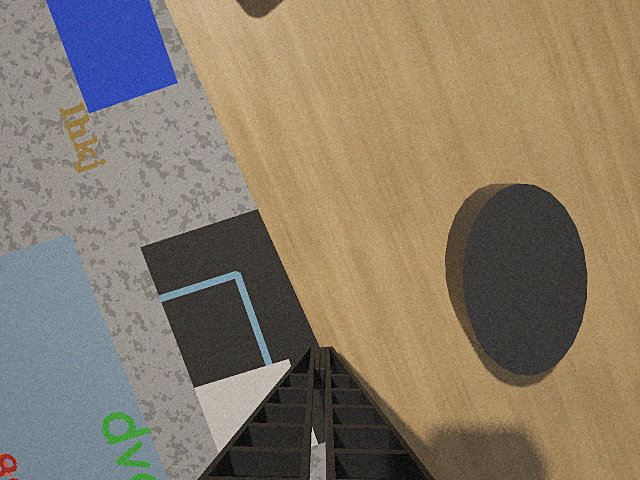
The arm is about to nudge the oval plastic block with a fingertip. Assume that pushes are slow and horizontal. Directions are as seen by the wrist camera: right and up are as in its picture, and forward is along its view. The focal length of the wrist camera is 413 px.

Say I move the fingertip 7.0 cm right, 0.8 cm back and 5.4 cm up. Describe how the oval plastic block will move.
It slides, and turns clockwise by about 40° (seen from above).

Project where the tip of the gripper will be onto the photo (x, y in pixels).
(500, 223)

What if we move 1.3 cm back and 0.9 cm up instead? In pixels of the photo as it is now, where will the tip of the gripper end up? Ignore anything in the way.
(320, 341)
